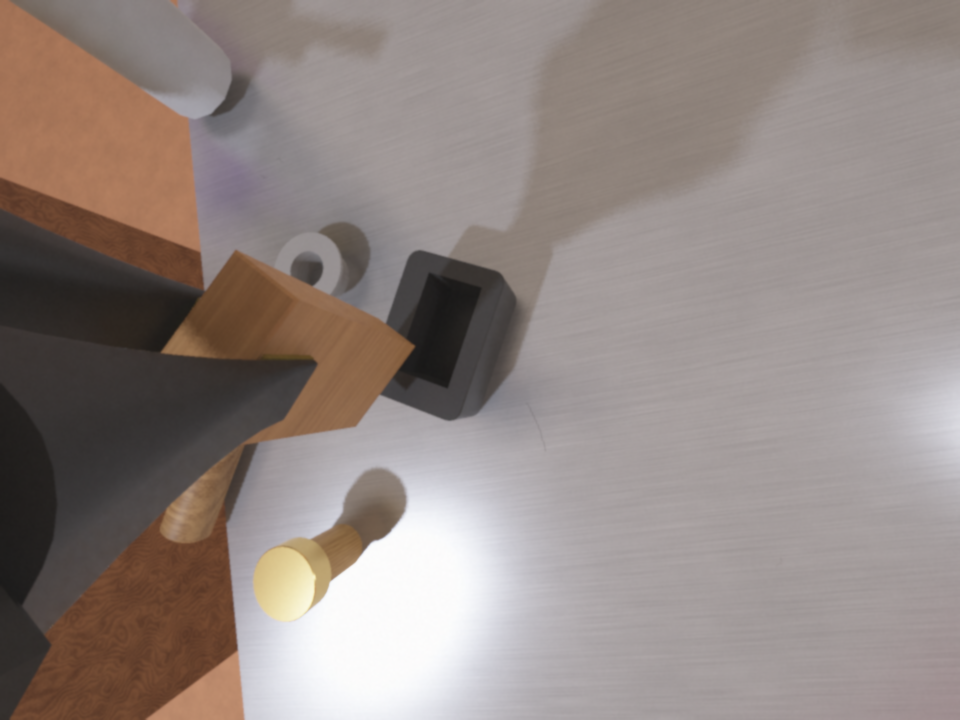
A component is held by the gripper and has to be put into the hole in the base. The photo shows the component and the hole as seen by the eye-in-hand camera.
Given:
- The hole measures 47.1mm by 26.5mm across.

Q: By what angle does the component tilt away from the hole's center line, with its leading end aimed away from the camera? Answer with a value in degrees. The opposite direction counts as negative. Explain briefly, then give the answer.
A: If it were straight, the component would be seen about 29° from end-on
It's seen about 24° from end-on
Its tail end leans 29 - 24 = 5° closer to the camera, so its leading end points farther from the camera
=> +5

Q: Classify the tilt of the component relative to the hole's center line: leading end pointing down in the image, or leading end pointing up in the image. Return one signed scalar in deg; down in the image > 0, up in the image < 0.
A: +2

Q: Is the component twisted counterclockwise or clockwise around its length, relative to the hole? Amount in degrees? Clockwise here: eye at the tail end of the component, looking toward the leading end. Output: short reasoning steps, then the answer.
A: Across its leading end, its midline runs from (339, 410) to (396, 333)
Matched to the hole, that would run from (351, 417) to (384, 327)
So it's rolled about 18° clockwise
=> 18 degrees clockwise

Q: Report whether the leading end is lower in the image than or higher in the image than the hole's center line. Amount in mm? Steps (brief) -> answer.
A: Leading end at (368, 372), hole at (438, 329)
Gap along the axis ≈ 21.6 mm
Pushed straight in, it lands at (391, 374)
Its miss has a component of 55.4 px down in the image
Scale that way ≈ 2.21 px/mm
Offset = 55.4 / 2.21 = 25.1 mm
=> 25.1 mm lower

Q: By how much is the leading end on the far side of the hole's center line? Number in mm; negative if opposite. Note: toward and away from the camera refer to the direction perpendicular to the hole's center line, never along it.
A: +16.4

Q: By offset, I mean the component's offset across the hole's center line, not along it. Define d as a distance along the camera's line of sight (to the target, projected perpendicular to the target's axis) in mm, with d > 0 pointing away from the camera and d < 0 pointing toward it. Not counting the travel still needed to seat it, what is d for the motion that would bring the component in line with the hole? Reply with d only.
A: -16.4
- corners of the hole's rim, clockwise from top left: (428, 272), (482, 287), (447, 388), (395, 369)
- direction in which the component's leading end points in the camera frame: [0.15, 0.09, 0.98]
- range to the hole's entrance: 18.6 cm
